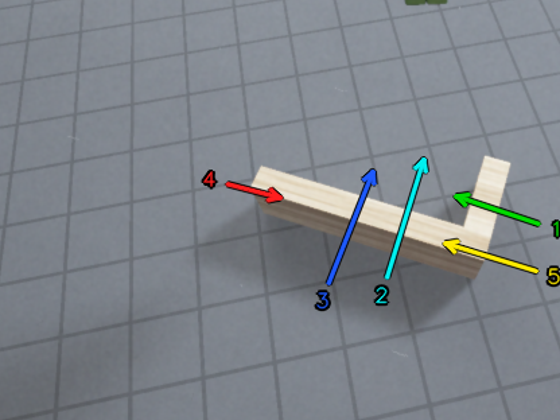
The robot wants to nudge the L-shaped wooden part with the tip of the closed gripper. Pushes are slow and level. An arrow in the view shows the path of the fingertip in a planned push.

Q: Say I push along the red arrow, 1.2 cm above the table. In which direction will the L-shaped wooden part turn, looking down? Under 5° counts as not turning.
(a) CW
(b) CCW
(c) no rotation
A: c
